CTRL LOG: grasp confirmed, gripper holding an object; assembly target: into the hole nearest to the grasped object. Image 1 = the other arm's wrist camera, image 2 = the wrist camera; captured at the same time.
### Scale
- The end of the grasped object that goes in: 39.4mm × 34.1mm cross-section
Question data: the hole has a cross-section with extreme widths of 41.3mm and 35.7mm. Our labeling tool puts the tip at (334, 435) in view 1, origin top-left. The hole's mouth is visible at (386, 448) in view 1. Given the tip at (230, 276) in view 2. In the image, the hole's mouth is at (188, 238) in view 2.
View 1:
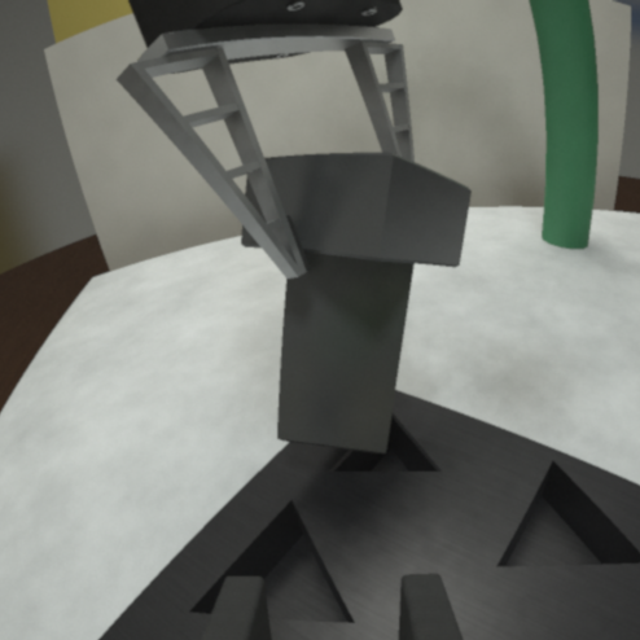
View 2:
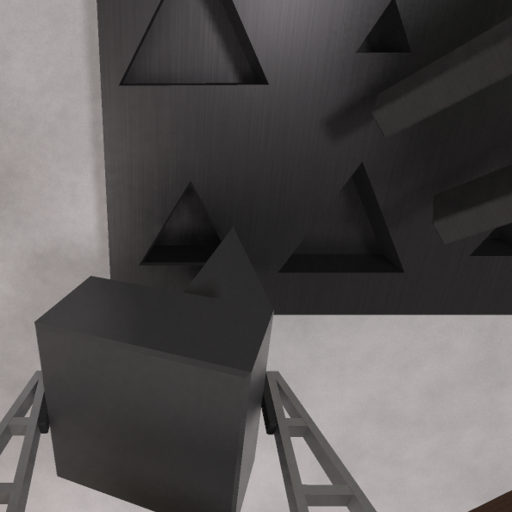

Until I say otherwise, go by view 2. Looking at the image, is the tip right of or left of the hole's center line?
Right

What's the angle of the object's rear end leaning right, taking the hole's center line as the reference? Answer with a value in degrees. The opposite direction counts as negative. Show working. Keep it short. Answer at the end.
Tip at (230, 276)
50 mm back along its center line: (193, 337)
If it were straight, that would be at (252, 341)
The difference has a component of 55.6 px left
At about 3.06 px/mm, that's 55.6 / 3.06 = 18.2 mm
Its rear end leans asin(18.2 / 50) = 21° that way, so its tip points right
=> -21

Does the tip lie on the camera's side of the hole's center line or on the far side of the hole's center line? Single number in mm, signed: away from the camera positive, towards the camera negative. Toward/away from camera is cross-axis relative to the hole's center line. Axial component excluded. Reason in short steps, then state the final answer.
View 2: tip at (230, 276), hole at (188, 238)
View 1: tip at (334, 435), hole at (386, 448)
Let g be the gap along the axis, d the offset away from view 2's camera, and s the offset to the right in view 2
s ≈ 12.8 mm
In view 2 it looks 19.1 mm out along the axis: 0.35 g + 0.93 d - 0.08 s = 19.1
In view 1 it looks 6.2 mm out along the axis: 0.72 g + 0.23 d - 0.66 s = 6.2
Solving: g = 15.3 mm, d = 15.9 mm
=> 15.9
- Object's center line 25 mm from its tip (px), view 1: (341, 372)
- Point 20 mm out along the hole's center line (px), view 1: (383, 410)
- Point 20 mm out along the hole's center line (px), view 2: (191, 255)
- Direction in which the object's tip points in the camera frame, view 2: [0.39, -0.42, 0.82]
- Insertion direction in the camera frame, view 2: [0.01, -0.44, 0.90]
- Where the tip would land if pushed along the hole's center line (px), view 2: (225, 262)
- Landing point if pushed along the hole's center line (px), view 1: (339, 464)

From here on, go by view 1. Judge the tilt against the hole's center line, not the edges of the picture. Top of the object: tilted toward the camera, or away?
Away

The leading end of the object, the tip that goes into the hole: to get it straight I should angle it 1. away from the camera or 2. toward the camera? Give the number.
1
